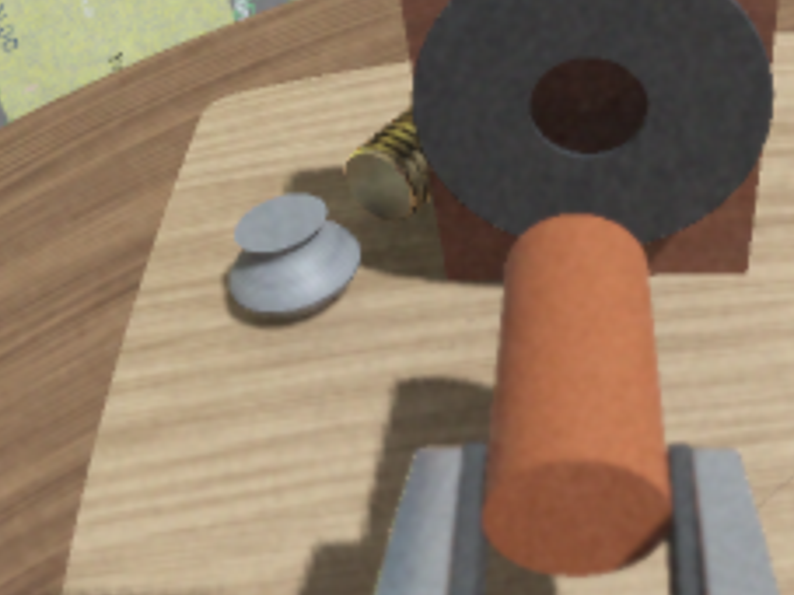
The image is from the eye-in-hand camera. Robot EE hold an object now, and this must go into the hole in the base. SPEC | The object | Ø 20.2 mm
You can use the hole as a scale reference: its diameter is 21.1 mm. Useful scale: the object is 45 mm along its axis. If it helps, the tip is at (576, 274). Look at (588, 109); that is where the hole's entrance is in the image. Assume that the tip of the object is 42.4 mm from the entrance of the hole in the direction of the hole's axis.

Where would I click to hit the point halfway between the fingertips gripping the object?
(577, 466)
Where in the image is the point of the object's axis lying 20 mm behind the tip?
(576, 367)
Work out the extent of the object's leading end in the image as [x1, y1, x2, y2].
[505, 215, 647, 328]
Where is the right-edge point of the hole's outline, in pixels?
(648, 109)
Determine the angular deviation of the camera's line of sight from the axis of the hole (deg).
29
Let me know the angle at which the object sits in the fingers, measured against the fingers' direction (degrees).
4
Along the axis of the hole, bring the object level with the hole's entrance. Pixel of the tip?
(576, 124)
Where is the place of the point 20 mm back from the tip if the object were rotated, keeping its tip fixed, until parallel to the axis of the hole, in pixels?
(576, 375)
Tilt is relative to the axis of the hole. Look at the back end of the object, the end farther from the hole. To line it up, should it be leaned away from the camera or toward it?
Away
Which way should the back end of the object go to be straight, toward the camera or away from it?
Away from the camera, by 4°.
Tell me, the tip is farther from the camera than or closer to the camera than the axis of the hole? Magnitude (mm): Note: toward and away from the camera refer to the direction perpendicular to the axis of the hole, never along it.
3 mm farther
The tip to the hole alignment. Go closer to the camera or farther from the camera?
closer
